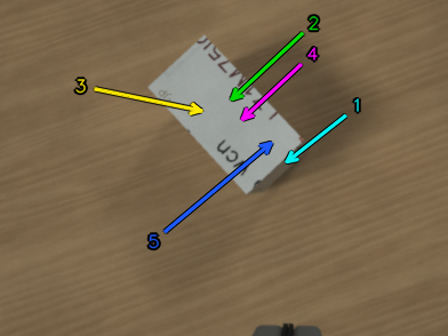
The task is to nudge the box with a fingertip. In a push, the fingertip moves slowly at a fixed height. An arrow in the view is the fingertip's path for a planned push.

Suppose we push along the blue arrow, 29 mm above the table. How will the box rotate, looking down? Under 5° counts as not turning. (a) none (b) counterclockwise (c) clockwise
b
